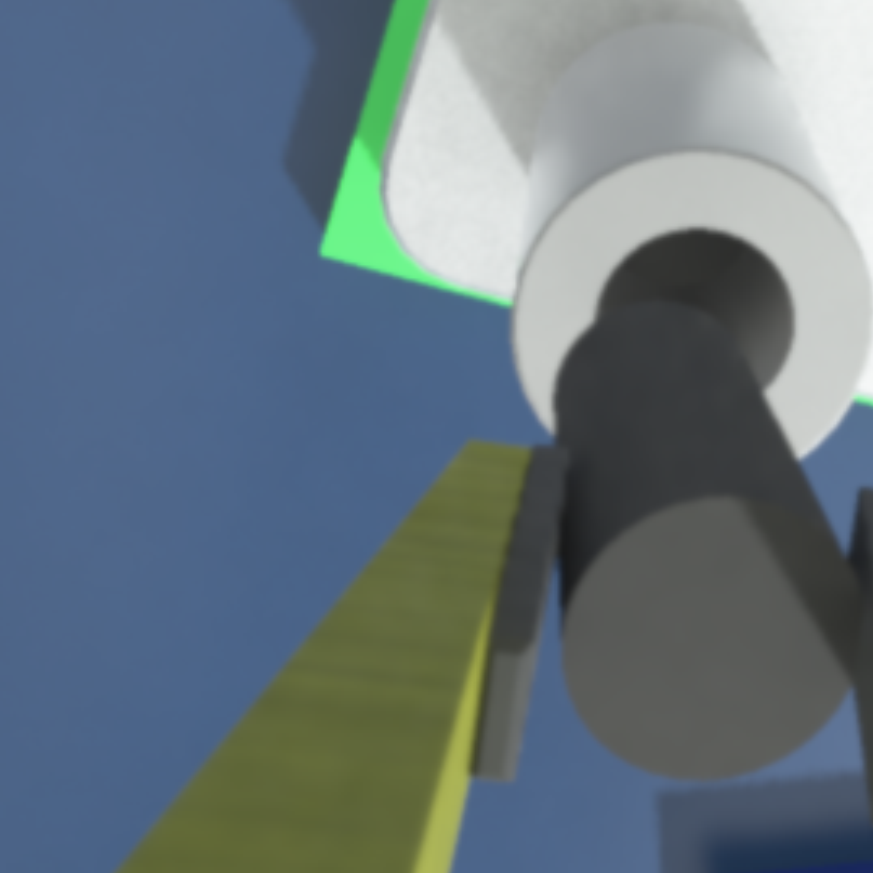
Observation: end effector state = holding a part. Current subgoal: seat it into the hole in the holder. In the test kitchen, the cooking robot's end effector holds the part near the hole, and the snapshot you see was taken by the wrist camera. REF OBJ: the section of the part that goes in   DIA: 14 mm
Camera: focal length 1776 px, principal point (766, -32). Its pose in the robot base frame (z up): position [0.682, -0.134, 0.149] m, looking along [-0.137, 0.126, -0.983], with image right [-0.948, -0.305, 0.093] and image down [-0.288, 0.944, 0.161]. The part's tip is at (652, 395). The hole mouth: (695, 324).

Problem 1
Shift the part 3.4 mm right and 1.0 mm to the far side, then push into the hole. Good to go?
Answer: Not yet. Tilt the part's tail end 4.2 degrees left, pivoting on its leading end. Then make that move, and slide it straight in.

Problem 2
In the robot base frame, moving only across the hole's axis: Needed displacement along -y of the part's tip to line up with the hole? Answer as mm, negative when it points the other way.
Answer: 0.4

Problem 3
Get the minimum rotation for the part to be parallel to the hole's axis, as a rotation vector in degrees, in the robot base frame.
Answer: [-1, 4, 0]

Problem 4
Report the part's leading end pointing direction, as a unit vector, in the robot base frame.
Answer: [0.07, 0.01, -1.00]

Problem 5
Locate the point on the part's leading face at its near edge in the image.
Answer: (641, 301)

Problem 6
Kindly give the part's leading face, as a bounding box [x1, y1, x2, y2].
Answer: [552, 300, 749, 488]

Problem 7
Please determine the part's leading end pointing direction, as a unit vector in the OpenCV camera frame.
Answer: [-0.17, -0.17, 0.97]

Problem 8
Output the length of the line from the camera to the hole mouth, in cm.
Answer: 13.1 cm

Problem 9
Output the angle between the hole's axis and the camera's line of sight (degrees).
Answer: 20.8

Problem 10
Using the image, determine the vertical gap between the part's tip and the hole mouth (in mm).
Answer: 14.1

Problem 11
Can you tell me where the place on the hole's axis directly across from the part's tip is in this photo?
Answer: (706, 403)

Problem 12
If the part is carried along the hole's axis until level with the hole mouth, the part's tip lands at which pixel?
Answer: (646, 317)
